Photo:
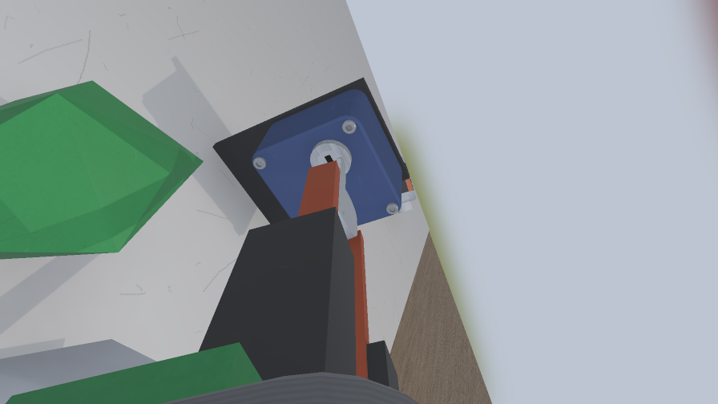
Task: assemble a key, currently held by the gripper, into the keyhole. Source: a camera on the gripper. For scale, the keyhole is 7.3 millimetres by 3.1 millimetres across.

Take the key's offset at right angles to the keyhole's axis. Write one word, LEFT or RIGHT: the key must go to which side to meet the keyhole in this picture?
LEFT

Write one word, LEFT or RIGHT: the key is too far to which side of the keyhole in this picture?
RIGHT

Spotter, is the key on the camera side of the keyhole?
Yes

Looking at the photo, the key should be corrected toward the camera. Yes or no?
No

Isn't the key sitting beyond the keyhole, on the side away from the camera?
No

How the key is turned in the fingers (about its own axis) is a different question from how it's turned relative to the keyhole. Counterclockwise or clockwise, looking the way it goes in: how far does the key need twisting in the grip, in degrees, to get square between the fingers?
clockwise, 9 degrees

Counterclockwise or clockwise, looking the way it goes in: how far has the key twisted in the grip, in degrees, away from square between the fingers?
counterclockwise, 9 degrees

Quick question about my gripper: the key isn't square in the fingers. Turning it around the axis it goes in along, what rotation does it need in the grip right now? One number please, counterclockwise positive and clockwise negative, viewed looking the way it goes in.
-9°

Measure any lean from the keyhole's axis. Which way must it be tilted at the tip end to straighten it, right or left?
right

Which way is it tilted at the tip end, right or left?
left

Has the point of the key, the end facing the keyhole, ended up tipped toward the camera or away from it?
Away from it

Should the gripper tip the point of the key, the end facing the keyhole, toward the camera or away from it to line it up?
Toward the camera

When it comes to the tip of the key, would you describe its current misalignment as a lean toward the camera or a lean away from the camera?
Away
